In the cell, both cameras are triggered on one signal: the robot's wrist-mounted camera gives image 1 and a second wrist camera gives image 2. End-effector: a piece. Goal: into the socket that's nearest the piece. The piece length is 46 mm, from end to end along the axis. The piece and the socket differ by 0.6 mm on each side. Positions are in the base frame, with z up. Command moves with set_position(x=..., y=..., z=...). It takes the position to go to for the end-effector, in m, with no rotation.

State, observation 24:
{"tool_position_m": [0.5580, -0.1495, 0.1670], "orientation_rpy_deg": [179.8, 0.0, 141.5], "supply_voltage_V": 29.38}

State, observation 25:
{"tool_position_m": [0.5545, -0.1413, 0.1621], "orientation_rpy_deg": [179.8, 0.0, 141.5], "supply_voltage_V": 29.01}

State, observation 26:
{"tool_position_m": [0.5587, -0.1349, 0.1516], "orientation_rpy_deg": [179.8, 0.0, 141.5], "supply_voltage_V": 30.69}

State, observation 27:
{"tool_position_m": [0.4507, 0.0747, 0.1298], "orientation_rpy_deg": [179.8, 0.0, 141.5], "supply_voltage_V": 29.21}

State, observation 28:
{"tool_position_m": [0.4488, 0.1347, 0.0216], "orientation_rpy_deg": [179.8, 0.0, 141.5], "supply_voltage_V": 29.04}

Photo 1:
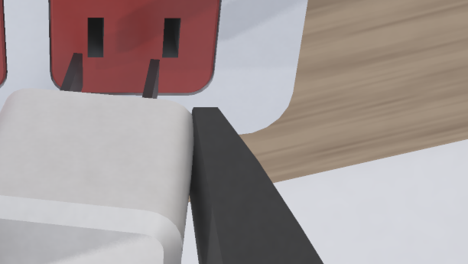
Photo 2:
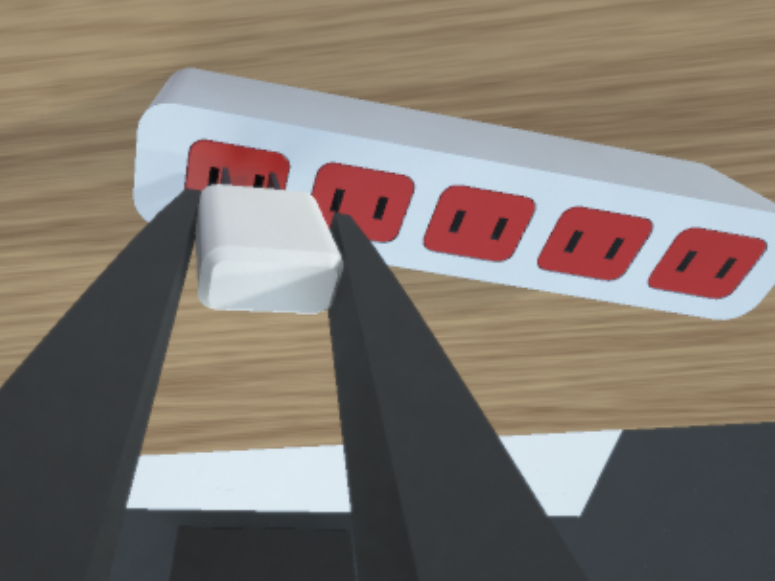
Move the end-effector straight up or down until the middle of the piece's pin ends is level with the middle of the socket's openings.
set_position(x=0.4488, y=0.1347, z=0.0170)
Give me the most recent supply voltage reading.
29.04 V
